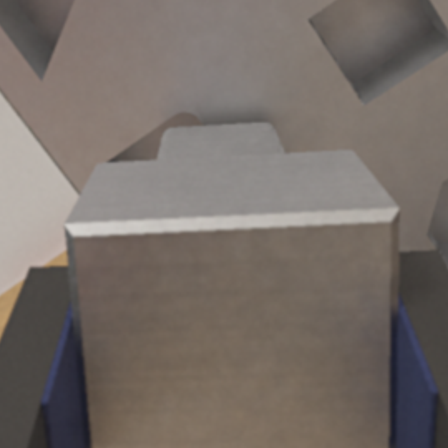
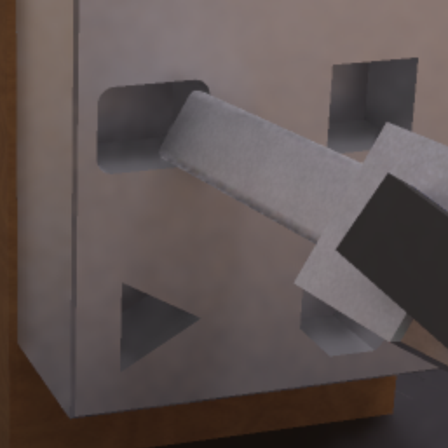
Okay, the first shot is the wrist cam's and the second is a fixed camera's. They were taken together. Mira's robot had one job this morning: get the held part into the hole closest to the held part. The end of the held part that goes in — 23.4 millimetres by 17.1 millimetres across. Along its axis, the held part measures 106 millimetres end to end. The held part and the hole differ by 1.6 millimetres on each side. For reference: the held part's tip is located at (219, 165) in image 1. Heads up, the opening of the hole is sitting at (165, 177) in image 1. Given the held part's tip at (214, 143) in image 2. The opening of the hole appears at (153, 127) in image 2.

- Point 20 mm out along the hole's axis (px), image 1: (158, 206)

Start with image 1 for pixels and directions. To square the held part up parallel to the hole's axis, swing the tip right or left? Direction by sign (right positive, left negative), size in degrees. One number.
1

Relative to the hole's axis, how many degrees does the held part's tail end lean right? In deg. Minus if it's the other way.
1

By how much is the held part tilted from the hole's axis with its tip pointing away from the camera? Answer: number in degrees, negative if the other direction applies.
5

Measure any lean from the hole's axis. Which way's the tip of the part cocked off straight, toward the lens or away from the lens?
Away

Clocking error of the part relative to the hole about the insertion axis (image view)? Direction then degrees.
CW 32 deg

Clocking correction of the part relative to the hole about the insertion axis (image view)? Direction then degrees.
CCW 32 deg
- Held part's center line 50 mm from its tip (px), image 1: (224, 228)
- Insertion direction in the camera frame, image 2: [-0.23, -0.36, 0.91]
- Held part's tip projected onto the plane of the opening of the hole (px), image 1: (220, 157)
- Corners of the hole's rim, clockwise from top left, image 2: (97, 88), (210, 78), (207, 164), (96, 175)

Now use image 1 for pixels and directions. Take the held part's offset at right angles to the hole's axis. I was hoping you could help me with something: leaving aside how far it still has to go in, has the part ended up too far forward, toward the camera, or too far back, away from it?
forward
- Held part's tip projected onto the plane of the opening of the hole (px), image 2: (204, 135)
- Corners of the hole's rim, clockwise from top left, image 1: (89, 173), (188, 105), (242, 181), (144, 245)
